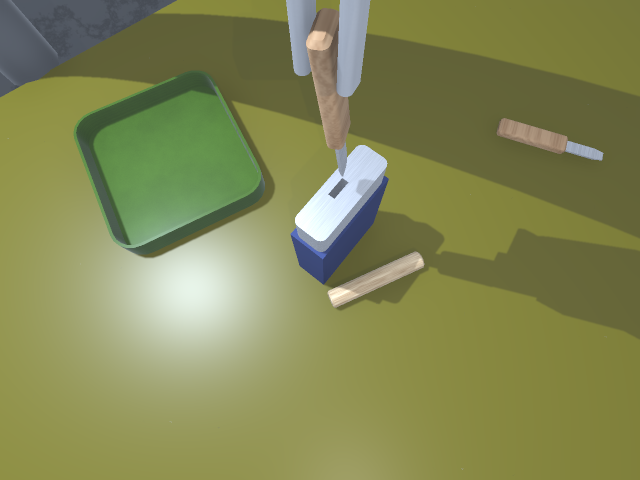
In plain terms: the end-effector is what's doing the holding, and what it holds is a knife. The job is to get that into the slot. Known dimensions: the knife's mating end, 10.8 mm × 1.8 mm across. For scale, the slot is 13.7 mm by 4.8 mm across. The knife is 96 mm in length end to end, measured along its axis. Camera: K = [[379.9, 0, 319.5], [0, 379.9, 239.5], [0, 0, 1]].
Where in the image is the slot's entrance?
(338, 188)
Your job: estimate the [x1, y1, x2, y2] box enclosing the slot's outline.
[328, 177, 348, 198]
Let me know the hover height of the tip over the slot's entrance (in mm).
15.8 mm
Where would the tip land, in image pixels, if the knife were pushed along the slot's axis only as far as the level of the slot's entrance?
(342, 182)
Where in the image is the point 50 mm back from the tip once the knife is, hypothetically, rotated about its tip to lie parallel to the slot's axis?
(349, 116)
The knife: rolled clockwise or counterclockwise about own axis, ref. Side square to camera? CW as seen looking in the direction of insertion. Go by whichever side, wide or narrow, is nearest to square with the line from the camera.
Clockwise
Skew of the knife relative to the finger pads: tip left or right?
Right
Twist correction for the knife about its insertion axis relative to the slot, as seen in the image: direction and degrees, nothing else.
clockwise 23°
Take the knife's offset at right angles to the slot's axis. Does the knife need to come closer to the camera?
Yes.
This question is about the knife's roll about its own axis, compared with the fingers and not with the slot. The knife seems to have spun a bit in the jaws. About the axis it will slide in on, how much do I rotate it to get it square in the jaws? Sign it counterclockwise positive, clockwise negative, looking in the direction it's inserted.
-15°
